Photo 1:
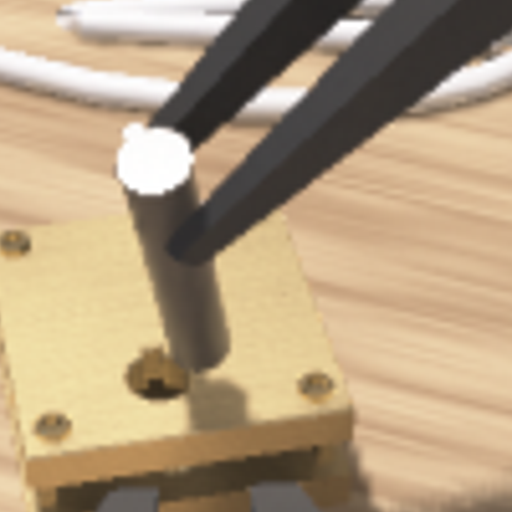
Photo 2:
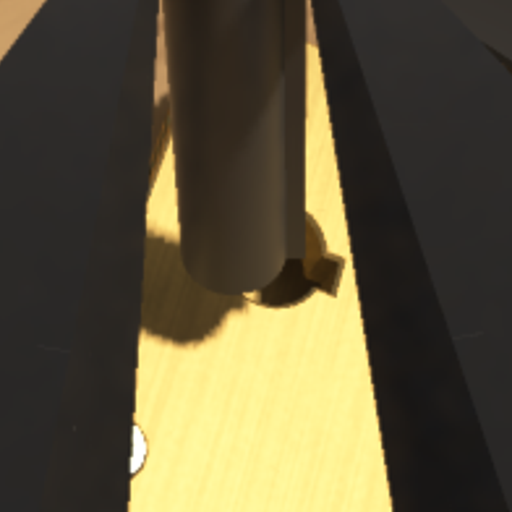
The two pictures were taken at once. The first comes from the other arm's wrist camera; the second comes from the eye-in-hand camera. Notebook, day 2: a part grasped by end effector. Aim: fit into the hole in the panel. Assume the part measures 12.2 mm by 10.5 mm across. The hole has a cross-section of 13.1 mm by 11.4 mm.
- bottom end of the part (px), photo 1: (200, 344)
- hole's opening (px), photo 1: (159, 376)
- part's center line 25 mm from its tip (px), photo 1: (181, 271)
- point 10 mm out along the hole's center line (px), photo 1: (158, 333)
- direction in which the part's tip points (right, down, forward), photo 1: [0.14, 0.44, 0.89]
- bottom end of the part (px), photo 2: (233, 248)
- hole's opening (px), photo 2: (272, 250)
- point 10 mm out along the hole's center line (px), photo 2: (296, 217)
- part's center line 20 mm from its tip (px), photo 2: (228, 119)
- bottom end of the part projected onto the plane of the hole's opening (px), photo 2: (209, 284)
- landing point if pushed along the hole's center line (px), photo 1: (200, 391)
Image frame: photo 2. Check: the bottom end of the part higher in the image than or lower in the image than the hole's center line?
lower
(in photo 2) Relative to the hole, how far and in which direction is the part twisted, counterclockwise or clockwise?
It's twisted 18° counterclockwise.
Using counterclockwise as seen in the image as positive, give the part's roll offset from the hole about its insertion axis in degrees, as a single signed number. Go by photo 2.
18
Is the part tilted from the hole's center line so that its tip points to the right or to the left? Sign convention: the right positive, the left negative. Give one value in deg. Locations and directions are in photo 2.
+14
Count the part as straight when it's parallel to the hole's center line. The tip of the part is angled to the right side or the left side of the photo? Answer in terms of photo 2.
It is angled to the right side.
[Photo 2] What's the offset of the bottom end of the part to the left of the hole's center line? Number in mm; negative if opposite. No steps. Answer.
+6.9
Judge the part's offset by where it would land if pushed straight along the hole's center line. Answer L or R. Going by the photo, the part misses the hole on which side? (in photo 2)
L
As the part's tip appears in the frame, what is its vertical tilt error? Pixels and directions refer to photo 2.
Tip tilted down
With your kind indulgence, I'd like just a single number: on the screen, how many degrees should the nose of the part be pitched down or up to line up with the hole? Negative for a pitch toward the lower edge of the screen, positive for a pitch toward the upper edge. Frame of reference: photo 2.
+15°
